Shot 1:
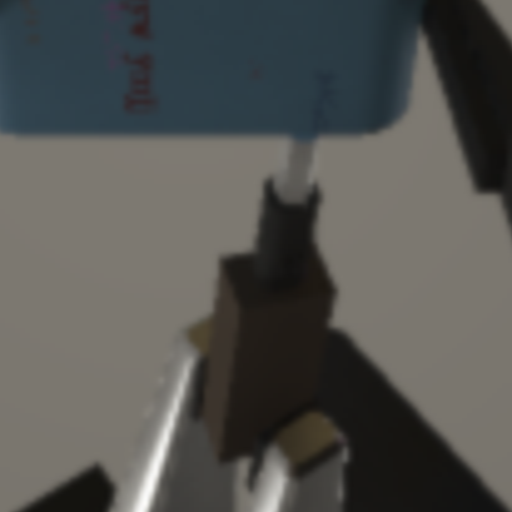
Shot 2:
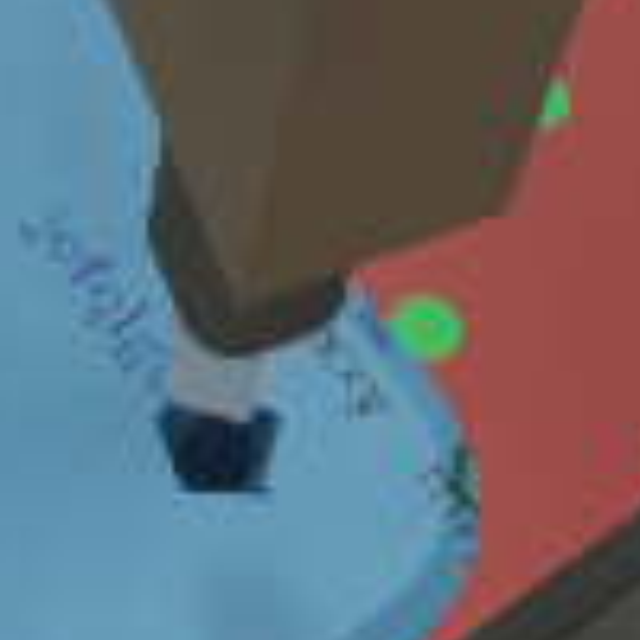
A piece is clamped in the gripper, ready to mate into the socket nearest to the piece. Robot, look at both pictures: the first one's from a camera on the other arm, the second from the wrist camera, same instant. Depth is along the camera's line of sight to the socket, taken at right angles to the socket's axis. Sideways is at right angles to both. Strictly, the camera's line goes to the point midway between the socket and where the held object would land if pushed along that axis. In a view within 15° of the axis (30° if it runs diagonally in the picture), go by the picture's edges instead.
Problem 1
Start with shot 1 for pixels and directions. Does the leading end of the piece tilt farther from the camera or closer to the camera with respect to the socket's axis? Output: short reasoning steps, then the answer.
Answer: Leading end at (303, 129)
50 mm back along its center line: (263, 361)
If it were straight, that would be at (284, 375)
The difference has a component of 11.3 px farther from the camera
At about 5.72 px/mm, that's 11.3 / 5.72 = 2.0 mm
Its back end leans asin(2.0 / 50) = 2° that way, so its leading end points closer to the camera
=> Closer

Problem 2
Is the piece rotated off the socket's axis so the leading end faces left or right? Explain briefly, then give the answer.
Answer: Leading end at (303, 129)
50 mm back along its center line: (263, 361)
If it were straight, that would be at (284, 375)
The difference has a component of 22.1 px left
At about 6.86 px/mm, that's 22.1 / 6.86 = 3.2 mm
Its back end leans asin(3.2 / 50) = 4° that way, so its leading end points right
=> Right

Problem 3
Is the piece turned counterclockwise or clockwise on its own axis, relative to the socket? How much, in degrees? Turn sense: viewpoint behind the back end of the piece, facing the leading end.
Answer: Clockwise, 16 deg

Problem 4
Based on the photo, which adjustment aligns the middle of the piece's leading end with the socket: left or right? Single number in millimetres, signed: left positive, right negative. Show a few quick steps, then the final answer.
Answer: Leading end at (303, 129), socket at (316, 93)
Gap along the axis ≈ 5.9 mm
Pushed straight in, it lands at (306, 93)
Its miss has a component of 10.7 px left
Scale that way ≈ 8.5 px/mm
Offset = 10.7 / 8.5 = 1.3 mm
=> -1.3

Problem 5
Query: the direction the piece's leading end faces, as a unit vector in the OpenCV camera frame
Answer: [0.06, -0.74, -0.68]

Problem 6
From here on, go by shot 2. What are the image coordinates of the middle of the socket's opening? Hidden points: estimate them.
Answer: (219, 437)

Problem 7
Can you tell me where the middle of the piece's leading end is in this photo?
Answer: (220, 365)

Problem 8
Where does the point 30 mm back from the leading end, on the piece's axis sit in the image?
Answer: (290, 53)

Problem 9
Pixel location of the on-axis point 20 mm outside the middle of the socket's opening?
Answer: (303, 268)

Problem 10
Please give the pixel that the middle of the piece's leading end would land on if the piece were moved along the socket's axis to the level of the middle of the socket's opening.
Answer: (198, 411)
